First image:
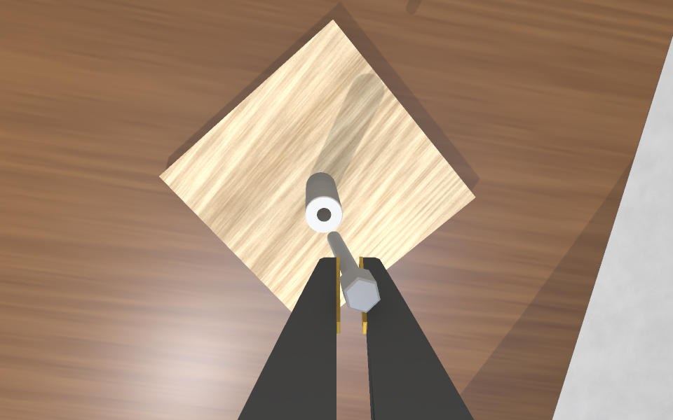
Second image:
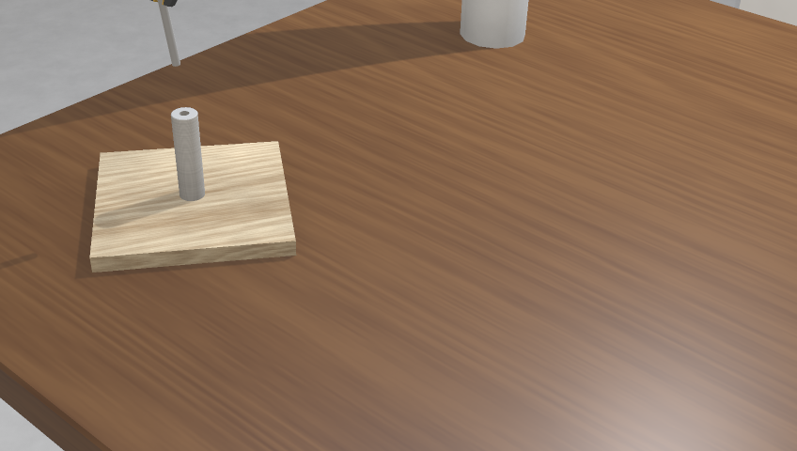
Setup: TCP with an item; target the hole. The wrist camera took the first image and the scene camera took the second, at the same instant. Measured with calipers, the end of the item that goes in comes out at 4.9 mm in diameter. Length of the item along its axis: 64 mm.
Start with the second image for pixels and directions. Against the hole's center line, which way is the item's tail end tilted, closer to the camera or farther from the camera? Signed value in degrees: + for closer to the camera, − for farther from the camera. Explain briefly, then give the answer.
If it were straight, the item would be seen about 64° from end-on
It's seen about 63° from end-on
Its tail end leans 64 - 63 = 1° closer to the camera, so its tip points farther from the camera
So: +1

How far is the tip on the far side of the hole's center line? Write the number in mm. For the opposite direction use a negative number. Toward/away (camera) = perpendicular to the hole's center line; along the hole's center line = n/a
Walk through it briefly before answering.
The second image: tip at (176, 64), hole at (184, 113)
The first image: tip at (333, 238), hole at (324, 214)
Let g be the gap along the axis, d the offset away from the second image's camera, and s the offset to the right in the second image
s ≈ -1.6 mm
In the second image it looks 28.0 mm out along the axis: 0.88 g + 0.47 d = 28.0
In the first image it looks 8.5 mm out along the axis: 0.26 g + 0.78 d + 0.57 s = 8.5
Solving: g = 30.9 mm, d = 1.8 mm
So: +1.8

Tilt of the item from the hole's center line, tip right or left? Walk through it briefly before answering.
Tip at (176, 64)
30 mm back along its center line: (165, 16)
If it were straight, that would be at (171, 15)
The difference has a component of 5.7 px left
At about 1.84 px/mm, that's 5.7 / 1.84 = 3.1 mm
Its tail end leans asin(3.1 / 30) = 6° that way, so its tip points right
So: right
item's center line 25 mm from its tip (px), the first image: (342, 254)
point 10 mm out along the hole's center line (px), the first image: (324, 221)
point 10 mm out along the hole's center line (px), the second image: (182, 98)
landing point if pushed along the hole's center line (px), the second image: (181, 111)
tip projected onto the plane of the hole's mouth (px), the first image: (330, 215)

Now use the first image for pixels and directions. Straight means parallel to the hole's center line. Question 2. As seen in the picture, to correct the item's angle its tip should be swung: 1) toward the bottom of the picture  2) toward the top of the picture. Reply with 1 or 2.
2
